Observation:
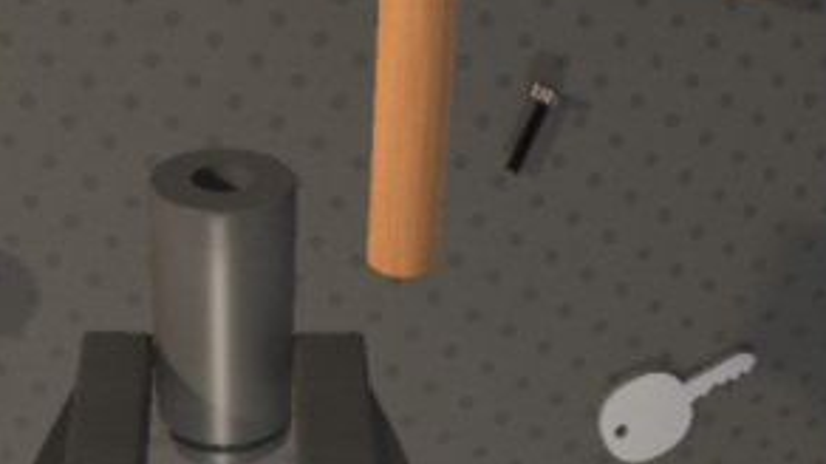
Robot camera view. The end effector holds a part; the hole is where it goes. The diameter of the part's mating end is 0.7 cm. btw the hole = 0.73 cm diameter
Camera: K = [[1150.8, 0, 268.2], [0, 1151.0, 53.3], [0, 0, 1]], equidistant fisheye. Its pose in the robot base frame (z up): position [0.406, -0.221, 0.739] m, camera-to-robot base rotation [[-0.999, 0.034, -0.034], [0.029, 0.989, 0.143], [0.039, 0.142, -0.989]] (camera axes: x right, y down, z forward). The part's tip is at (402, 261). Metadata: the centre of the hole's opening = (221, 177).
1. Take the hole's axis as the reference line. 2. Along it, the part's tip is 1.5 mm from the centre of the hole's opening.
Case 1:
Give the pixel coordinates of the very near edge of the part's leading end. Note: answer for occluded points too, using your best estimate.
(404, 280)
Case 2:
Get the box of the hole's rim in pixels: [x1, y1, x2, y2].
[190, 164, 253, 192]
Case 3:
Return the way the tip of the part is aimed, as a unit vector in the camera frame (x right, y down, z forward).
[-0.01, 0.94, 0.34]
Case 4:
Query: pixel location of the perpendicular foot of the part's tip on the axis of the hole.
(221, 165)
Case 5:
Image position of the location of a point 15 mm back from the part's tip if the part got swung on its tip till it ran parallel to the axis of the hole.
(411, 121)
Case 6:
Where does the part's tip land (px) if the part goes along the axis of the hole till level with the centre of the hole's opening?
(401, 275)
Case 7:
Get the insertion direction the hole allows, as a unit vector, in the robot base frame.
[0.03, 0.98, -0.21]
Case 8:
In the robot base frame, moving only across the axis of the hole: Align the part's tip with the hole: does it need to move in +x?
Yes
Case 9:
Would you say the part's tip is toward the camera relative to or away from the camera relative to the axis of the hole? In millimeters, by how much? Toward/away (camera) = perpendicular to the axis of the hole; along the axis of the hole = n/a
21 mm toward
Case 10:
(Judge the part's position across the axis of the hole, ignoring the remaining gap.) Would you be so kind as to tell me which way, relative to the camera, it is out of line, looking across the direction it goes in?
Toward the camera
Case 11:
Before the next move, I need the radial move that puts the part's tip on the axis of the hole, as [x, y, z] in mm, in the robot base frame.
[17.5, -5.1, -21.9]
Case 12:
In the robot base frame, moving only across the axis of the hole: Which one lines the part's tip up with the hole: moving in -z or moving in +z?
-z
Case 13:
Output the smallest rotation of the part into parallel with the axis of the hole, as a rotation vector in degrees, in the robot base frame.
[0, 0, 0]
